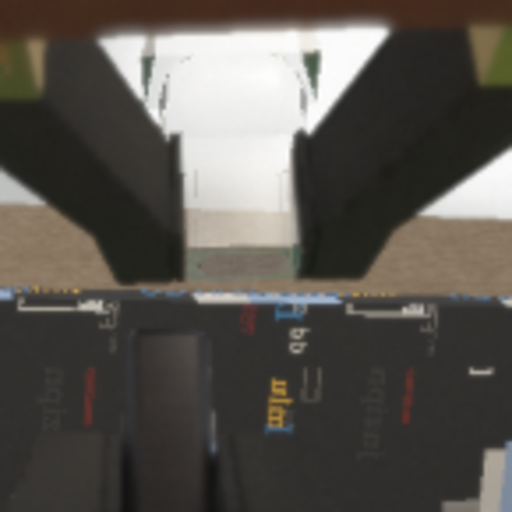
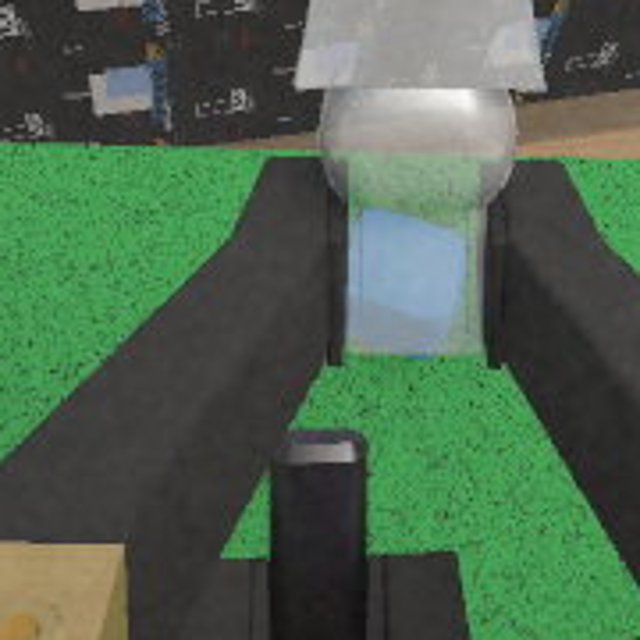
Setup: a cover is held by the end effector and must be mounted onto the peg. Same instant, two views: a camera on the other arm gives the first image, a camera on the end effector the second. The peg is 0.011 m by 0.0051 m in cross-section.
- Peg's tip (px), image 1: x=165, y=332
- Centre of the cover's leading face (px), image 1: x=242, y=264
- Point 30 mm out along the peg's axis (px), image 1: x=161, y=127
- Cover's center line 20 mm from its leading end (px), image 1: x=234, y=139
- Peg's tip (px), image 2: x=319, y=436
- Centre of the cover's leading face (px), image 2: x=413, y=332
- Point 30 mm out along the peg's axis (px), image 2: x=320, y=180
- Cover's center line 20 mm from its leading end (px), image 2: x=416, y=159
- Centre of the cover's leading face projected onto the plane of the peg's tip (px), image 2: x=411, y=416
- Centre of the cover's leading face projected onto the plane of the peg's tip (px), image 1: x=247, y=340
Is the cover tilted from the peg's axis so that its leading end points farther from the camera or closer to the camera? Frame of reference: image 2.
Closer
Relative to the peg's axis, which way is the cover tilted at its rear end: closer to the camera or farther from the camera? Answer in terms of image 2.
Farther
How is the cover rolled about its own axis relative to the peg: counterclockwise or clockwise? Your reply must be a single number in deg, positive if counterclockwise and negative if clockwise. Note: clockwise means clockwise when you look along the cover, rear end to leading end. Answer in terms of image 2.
-3
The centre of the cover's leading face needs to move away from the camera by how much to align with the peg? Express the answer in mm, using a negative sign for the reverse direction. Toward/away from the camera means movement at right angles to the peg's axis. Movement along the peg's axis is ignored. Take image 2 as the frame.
-3.2
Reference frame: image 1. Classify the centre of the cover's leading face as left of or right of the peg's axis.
Right
